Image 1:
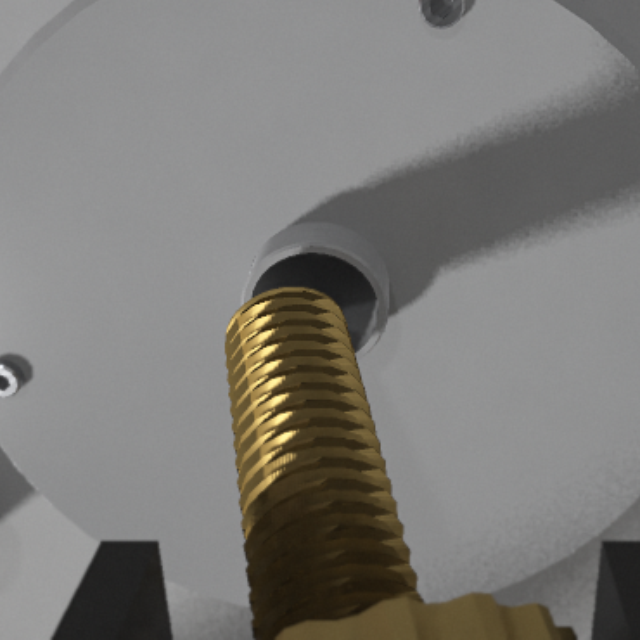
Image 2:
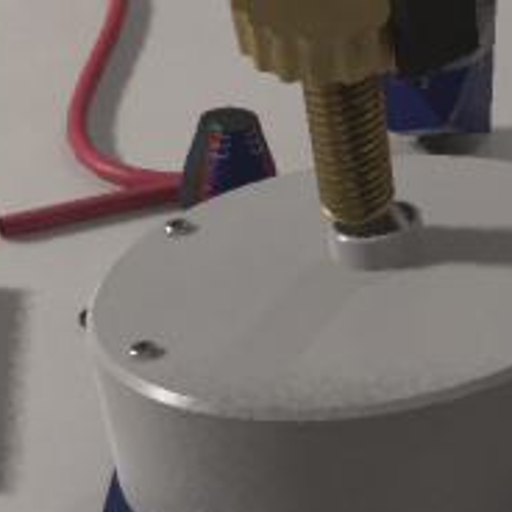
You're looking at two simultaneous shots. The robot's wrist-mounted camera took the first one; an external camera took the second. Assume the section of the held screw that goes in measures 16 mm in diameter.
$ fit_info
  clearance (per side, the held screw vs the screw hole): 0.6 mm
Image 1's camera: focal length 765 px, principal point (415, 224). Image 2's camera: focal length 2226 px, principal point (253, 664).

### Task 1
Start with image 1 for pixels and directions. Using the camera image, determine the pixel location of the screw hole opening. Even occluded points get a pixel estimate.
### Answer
(314, 310)

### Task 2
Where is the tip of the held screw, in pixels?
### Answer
(286, 330)

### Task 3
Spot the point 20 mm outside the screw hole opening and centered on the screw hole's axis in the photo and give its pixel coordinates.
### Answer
(296, 399)

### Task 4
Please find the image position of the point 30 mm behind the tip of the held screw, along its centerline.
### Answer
(324, 535)

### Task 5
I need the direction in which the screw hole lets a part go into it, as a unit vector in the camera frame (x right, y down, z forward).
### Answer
[-0.02, -0.39, 0.92]

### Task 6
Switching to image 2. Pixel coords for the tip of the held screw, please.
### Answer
(358, 200)

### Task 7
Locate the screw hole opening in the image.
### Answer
(374, 219)

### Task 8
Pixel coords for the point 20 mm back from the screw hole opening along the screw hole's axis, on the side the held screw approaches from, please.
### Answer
(362, 129)

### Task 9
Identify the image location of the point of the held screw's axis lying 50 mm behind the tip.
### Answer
(332, 9)

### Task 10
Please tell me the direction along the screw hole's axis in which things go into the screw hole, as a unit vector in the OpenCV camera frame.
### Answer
[0.15, 0.80, 0.58]

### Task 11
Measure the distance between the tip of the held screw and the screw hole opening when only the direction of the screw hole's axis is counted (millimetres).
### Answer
3.9 mm

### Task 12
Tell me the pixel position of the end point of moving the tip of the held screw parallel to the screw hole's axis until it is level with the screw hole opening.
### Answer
(360, 217)

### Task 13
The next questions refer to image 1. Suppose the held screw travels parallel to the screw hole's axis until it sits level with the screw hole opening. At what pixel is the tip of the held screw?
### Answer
(289, 315)

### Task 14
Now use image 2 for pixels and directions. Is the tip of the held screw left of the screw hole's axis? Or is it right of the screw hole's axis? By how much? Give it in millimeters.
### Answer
Left, 2.9 mm

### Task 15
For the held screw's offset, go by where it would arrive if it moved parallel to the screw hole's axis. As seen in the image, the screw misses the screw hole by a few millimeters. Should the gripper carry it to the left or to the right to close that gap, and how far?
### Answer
To the right, 2.9 mm

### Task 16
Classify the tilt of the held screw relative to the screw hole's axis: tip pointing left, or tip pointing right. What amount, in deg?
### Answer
0 degrees

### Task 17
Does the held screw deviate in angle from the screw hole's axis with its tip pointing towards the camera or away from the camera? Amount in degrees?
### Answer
Away, 19 degrees

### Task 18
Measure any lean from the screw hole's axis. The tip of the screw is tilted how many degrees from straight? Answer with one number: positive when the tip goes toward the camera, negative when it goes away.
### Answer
-19°
